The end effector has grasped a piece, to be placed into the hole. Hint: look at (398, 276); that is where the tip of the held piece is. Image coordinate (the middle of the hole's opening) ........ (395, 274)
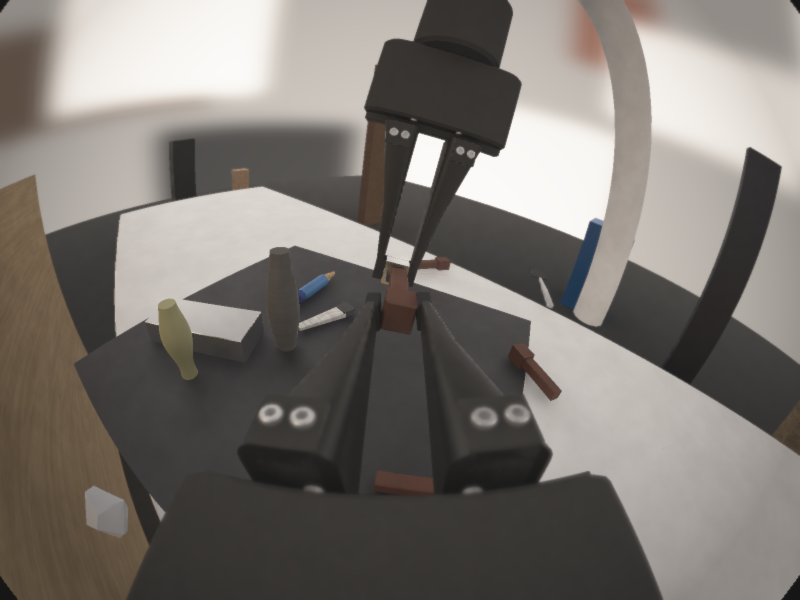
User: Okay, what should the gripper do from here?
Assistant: Roll the piece 2.0° clockwise, as seen from its tail end. Move the piece 2 mm to the left. Then push it straight in.

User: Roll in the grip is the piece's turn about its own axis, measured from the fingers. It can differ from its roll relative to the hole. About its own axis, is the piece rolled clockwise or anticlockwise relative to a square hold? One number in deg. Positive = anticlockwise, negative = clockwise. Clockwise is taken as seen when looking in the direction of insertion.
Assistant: -13.7
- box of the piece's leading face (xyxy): [388, 266, 407, 285]
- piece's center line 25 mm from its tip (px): (398, 286)
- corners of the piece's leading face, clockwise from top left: (391, 266), (407, 270), (403, 285), (388, 281)
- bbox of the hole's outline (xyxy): [384, 264, 405, 284]
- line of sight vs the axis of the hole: 16.4°
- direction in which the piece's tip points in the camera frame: [-0.01, -0.34, 0.94]

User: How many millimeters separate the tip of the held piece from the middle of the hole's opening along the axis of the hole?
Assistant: Hard to tell at this size: about 0 to 16 mm. A closer look would settle it.
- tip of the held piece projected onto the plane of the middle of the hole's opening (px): (397, 275)
